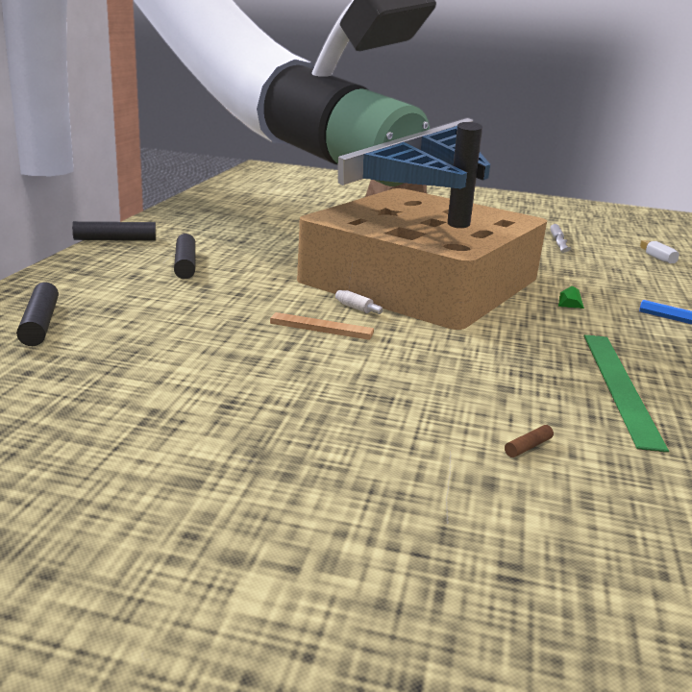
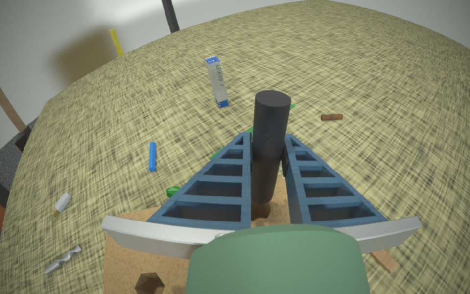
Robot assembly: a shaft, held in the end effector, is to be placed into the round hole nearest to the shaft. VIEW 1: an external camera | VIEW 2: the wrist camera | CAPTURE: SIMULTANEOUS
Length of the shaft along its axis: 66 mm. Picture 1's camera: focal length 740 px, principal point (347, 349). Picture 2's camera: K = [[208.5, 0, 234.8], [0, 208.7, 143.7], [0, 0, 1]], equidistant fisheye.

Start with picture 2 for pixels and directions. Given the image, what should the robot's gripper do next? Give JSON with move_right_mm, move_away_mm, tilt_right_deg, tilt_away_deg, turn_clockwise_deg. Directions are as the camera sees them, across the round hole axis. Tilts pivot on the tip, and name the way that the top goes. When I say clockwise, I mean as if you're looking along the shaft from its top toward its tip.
{"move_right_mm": -3.6, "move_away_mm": -1.3, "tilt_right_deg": -10, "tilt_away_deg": -5, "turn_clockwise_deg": 0}
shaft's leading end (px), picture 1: (458, 223)
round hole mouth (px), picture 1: (457, 246)
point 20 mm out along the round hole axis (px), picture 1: (460, 217)
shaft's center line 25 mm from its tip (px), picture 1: (462, 188)
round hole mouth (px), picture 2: (257, 208)
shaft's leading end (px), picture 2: (260, 193)
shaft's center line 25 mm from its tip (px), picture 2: (264, 166)
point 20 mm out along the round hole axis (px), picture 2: (254, 194)
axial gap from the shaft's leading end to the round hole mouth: 17.0 mm
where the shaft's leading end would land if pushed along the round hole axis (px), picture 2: (262, 206)
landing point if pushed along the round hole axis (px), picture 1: (455, 247)
